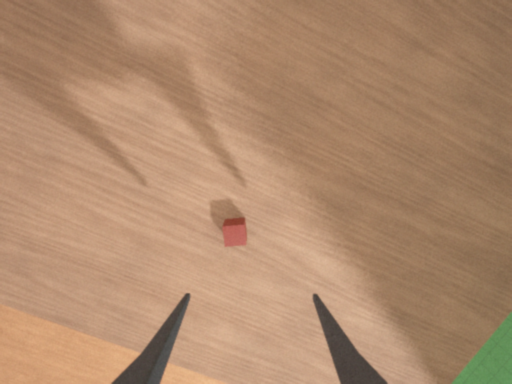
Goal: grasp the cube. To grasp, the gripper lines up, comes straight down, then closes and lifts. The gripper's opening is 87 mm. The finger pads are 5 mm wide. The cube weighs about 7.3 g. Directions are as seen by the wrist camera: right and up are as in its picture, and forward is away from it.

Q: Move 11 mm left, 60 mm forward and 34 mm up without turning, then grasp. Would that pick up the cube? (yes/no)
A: yes

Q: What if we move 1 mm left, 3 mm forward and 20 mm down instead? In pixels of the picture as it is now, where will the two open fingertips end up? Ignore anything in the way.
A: (190, 321) and (310, 321)

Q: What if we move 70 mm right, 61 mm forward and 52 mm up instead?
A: (279, 213) and (367, 214)

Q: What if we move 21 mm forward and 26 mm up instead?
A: (197, 250) and (305, 251)

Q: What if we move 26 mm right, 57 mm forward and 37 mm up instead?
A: (234, 229) and (324, 230)
